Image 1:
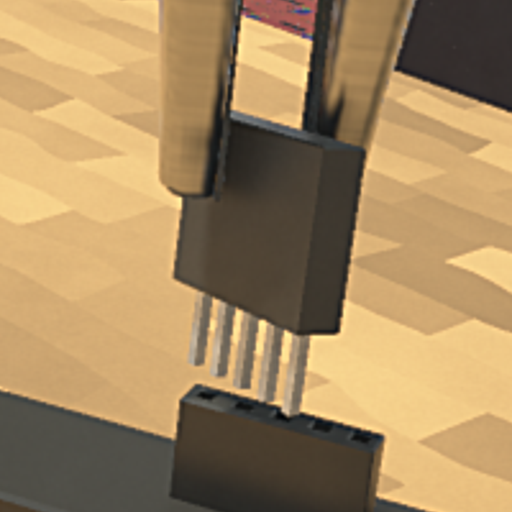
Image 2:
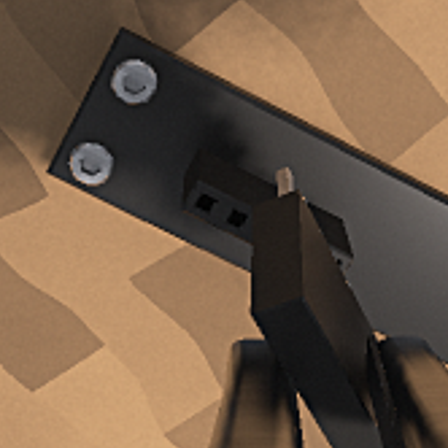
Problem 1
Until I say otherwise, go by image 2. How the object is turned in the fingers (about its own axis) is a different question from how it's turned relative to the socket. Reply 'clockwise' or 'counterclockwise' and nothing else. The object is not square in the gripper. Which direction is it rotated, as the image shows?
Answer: counterclockwise
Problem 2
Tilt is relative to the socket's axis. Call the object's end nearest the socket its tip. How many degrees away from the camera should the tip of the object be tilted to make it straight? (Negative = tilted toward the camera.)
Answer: 10.1°
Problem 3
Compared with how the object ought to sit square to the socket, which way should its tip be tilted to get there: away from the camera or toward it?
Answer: Away from the camera
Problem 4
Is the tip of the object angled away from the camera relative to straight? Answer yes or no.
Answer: no
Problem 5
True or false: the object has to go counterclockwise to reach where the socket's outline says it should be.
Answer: True.
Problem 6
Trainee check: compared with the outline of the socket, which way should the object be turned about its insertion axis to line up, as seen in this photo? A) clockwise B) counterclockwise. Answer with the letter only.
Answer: B
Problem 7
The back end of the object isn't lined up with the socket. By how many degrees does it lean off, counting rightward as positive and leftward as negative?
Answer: -4.5°
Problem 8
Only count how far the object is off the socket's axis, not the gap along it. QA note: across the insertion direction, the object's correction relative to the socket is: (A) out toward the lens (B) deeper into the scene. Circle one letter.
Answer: B
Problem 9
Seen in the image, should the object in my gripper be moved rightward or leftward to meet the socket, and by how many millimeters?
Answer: Leftward, 6.4 mm
